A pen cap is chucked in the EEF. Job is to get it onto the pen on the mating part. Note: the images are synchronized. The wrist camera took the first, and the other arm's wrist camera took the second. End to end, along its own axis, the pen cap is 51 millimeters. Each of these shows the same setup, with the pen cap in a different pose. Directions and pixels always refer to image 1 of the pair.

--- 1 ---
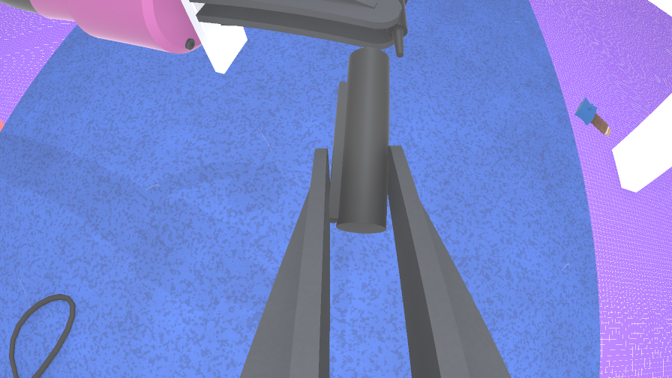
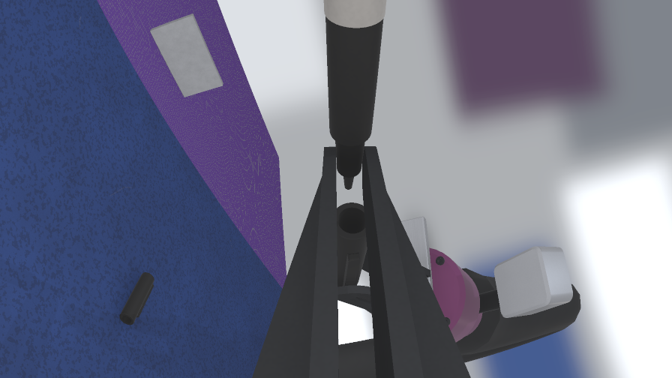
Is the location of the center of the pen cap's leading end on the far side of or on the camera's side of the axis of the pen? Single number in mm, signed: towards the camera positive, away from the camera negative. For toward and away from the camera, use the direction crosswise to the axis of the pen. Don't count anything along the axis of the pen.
2.1
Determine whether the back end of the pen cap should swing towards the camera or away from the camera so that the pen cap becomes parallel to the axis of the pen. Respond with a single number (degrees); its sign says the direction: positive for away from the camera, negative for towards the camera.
-2
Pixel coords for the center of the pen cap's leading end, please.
x=369, y=59
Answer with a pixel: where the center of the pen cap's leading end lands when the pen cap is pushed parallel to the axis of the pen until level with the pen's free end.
x=369, y=52

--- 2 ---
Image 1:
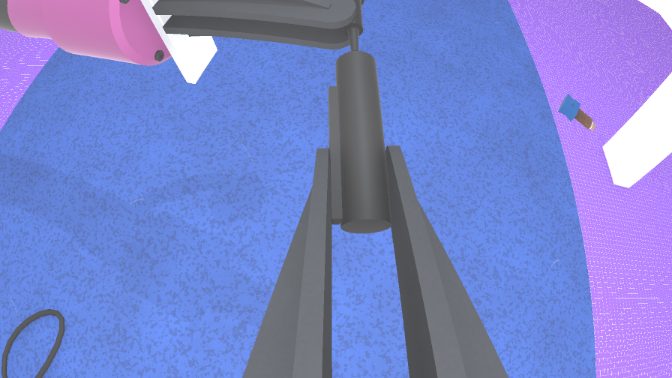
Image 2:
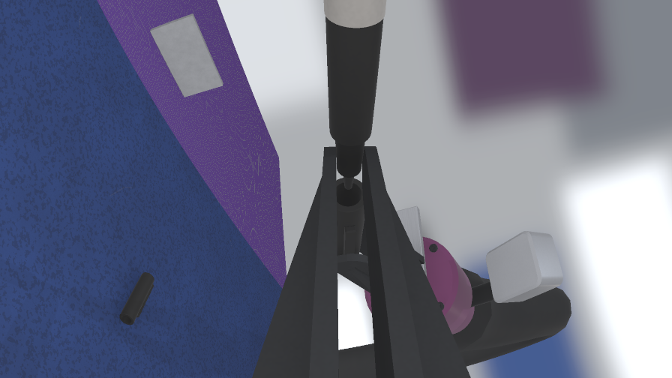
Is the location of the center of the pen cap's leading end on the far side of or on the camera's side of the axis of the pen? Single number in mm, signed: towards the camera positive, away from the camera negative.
-0.1
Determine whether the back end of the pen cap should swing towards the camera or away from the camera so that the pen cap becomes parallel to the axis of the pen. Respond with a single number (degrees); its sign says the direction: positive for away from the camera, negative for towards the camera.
0
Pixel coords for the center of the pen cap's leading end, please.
x=355, y=63
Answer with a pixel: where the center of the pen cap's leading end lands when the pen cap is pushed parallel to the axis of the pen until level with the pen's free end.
x=354, y=53
